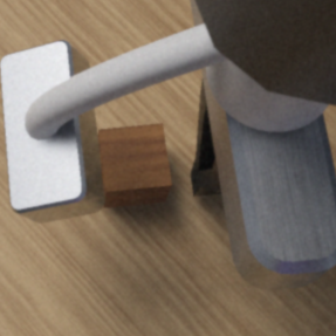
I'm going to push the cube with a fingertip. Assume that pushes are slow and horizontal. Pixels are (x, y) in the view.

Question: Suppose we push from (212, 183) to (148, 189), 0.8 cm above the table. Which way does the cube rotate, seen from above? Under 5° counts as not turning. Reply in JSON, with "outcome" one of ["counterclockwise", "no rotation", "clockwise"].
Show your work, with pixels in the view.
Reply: In the view, it goes mostly left.
The center of mass is at (132, 166). Projected to the push's height, it's at (131, 170).
The push's line passes below the center of mass.
Pushing left, below the center of mass, turns it clockwise.
Answer: {"outcome": "clockwise"}
